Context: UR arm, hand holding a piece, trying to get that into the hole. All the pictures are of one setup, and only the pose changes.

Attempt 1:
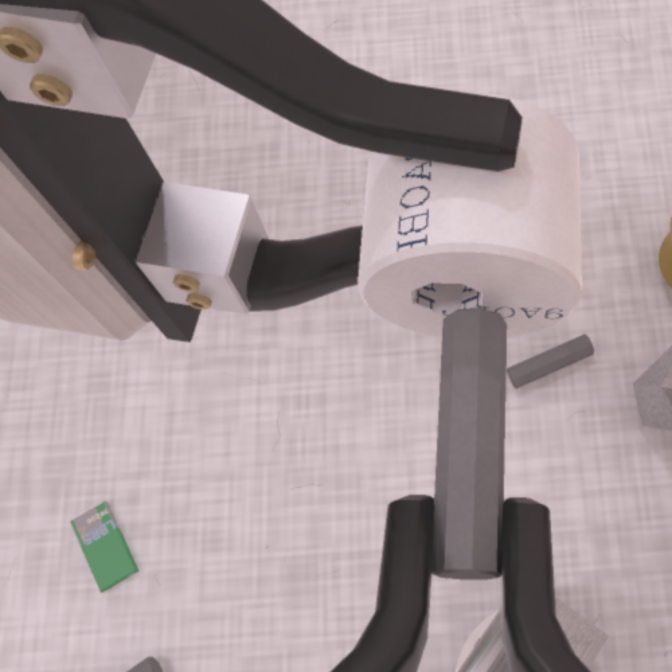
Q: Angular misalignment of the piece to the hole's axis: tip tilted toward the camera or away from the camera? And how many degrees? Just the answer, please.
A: 0.0°

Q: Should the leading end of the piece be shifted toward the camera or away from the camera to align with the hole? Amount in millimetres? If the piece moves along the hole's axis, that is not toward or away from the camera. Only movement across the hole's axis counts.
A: 3.1 mm toward

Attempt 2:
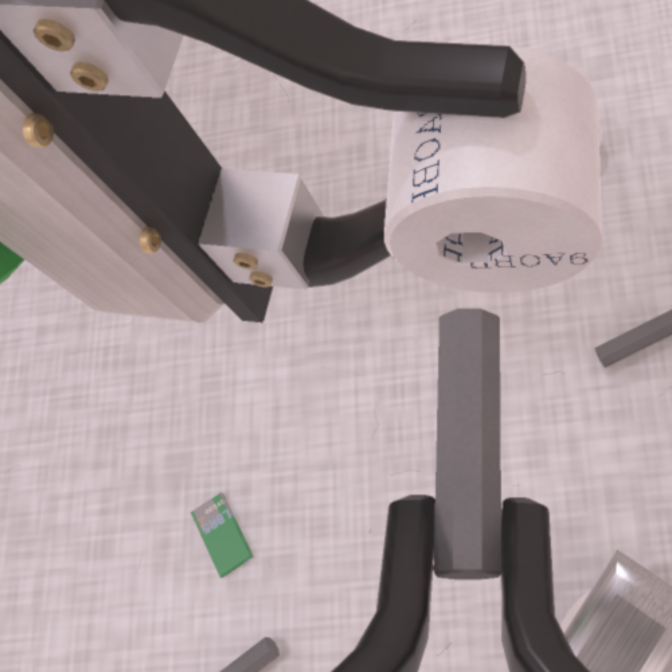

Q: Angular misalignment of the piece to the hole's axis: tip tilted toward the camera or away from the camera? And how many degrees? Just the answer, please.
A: 0.1° away

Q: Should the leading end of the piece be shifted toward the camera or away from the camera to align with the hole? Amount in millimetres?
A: 2.5 mm toward

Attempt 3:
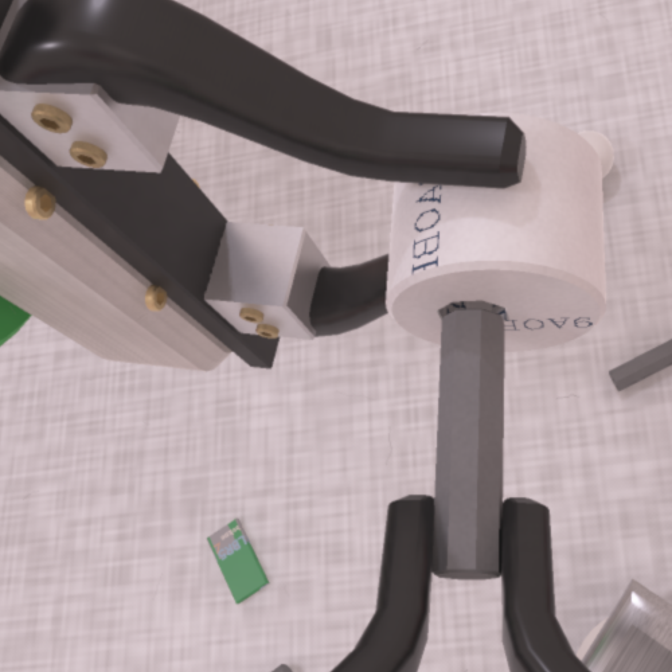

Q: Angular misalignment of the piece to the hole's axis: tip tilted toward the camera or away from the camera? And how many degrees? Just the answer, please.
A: 0.0°

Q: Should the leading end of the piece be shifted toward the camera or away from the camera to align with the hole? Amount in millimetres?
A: 0.0 mm
